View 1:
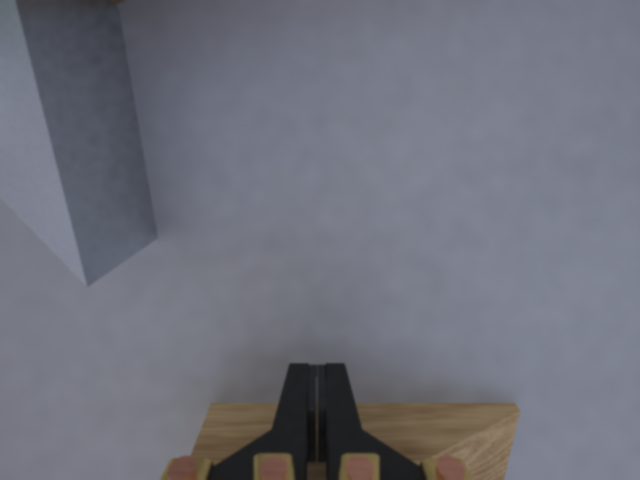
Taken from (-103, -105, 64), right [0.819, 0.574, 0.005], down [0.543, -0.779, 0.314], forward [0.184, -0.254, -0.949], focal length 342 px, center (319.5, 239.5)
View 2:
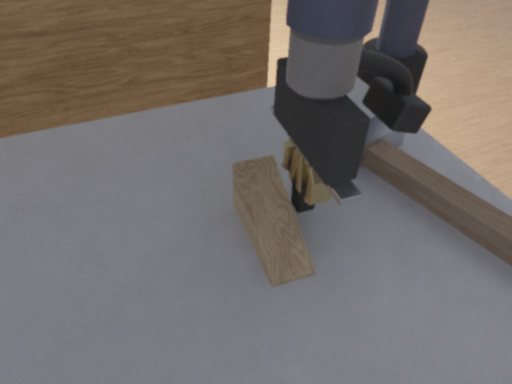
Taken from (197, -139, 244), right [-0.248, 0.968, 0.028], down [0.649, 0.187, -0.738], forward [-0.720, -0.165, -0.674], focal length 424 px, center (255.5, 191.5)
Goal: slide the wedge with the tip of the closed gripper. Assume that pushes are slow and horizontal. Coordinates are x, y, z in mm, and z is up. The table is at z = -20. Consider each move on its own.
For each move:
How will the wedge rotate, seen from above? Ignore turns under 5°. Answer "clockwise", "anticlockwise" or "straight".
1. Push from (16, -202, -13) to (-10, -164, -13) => anticlockwise
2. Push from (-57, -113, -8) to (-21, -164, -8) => clockwise
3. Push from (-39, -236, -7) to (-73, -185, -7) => clockwise
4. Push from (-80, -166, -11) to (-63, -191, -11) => anticlockwise
